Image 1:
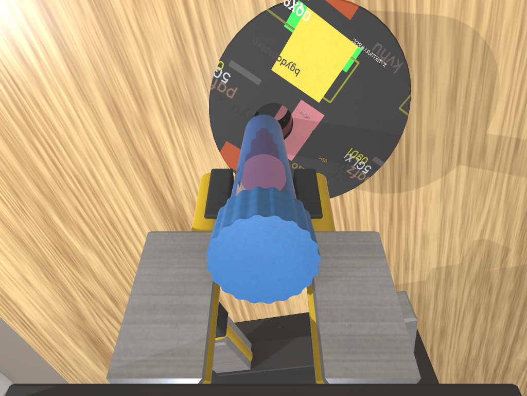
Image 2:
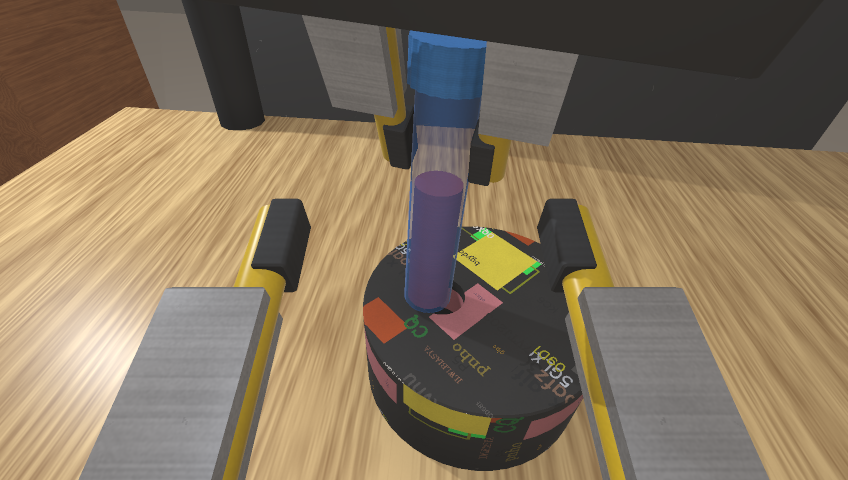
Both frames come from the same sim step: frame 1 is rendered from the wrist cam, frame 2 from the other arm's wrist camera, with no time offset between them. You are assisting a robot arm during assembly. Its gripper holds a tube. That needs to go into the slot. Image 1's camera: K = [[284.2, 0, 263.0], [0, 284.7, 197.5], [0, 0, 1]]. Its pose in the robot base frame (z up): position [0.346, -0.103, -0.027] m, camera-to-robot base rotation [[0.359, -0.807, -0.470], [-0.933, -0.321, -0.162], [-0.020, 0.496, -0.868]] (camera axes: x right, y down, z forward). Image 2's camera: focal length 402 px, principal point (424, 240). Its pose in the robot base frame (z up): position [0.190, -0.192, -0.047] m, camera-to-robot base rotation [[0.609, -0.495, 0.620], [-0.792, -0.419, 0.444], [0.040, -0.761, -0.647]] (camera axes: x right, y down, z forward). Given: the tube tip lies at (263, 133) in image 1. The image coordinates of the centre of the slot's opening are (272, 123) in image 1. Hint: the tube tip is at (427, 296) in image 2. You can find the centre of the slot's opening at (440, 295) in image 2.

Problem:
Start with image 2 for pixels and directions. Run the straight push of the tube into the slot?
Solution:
No. Move the tube 6.4 mm to the right and 3.6 mm further from the camera. Then push it straight in.

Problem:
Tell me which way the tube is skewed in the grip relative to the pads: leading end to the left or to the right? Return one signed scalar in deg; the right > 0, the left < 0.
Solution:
0
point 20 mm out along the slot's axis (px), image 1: (273, 133)
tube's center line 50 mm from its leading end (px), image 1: (263, 164)
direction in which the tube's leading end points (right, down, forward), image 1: [0.00, -0.48, 0.88]
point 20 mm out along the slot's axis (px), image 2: (443, 266)
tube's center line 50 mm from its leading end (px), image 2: (436, 211)
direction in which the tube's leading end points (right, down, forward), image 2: [-0.07, 0.77, 0.63]
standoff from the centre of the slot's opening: 2.5 mm
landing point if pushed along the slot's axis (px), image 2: (427, 299)
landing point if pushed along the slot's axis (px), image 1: (263, 131)
